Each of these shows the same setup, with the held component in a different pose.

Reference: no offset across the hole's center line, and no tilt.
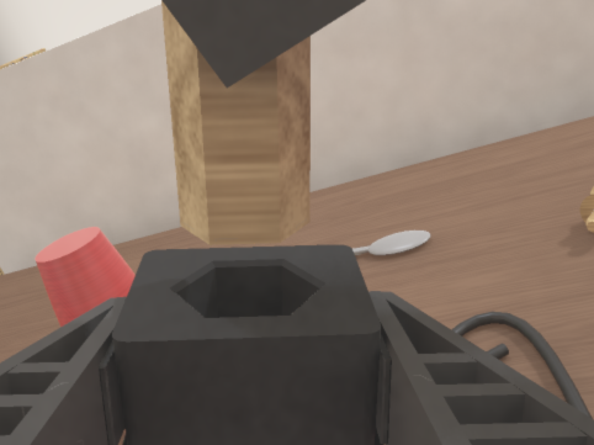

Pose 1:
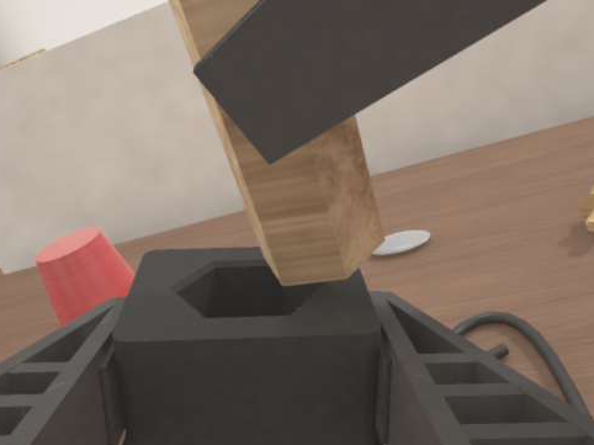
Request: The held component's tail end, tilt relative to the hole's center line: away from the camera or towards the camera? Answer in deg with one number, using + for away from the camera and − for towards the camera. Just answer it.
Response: -11
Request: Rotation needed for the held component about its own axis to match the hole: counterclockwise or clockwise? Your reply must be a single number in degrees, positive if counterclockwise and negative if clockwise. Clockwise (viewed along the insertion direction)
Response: 15
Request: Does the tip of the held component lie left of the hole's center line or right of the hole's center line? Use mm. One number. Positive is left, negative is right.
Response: -11
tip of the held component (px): [322, 249]
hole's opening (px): [247, 285]
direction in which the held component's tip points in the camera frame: [0.28, 0.77, 0.57]

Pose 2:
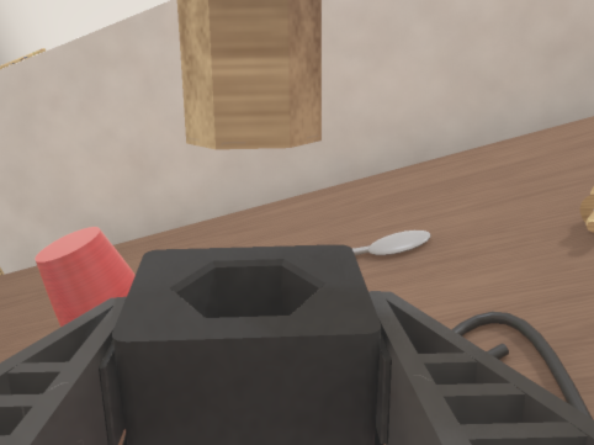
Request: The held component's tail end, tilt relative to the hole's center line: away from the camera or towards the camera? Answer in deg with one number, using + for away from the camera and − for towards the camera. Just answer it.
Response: 6
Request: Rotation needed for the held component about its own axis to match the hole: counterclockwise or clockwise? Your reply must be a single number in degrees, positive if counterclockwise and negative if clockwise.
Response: 1
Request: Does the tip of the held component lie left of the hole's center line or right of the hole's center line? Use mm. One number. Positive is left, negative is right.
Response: -2
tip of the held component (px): [254, 142]
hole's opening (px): [247, 285]
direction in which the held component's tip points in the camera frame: [0.02, 0.95, 0.33]
